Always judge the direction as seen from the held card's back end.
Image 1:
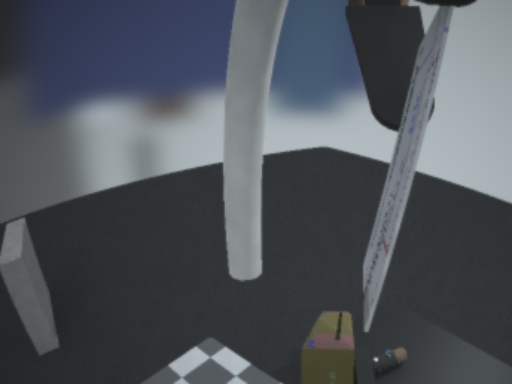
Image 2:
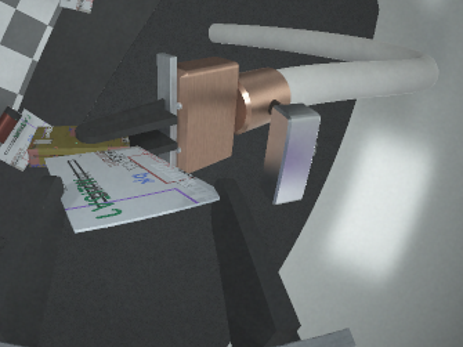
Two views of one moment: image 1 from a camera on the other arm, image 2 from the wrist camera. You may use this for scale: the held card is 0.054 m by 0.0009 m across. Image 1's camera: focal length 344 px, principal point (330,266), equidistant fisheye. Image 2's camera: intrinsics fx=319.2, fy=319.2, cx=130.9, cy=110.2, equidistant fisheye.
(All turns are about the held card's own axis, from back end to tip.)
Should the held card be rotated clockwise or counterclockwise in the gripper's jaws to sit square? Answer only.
Clockwise
